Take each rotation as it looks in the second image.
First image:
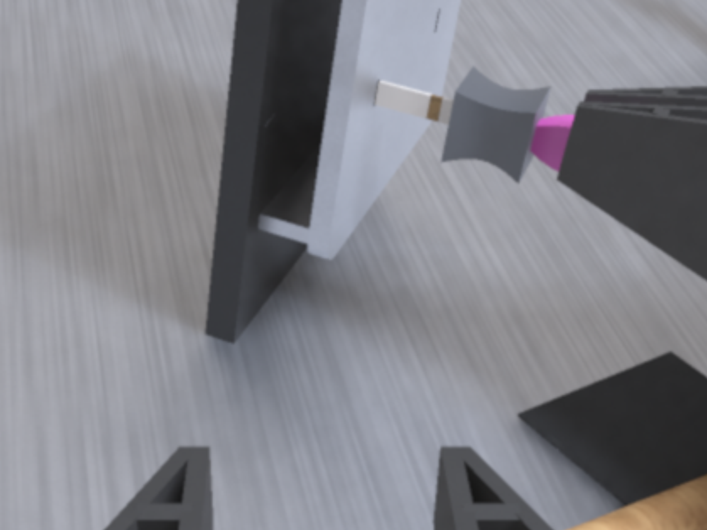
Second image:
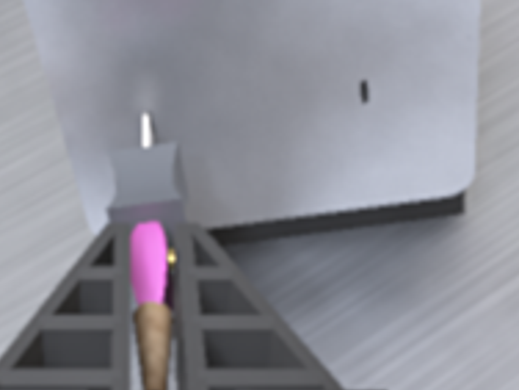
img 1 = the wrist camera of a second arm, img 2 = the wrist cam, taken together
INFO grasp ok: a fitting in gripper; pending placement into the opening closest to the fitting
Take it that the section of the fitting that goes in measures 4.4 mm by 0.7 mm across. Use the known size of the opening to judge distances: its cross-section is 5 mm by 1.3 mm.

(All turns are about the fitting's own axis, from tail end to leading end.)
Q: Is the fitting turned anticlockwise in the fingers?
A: Yes
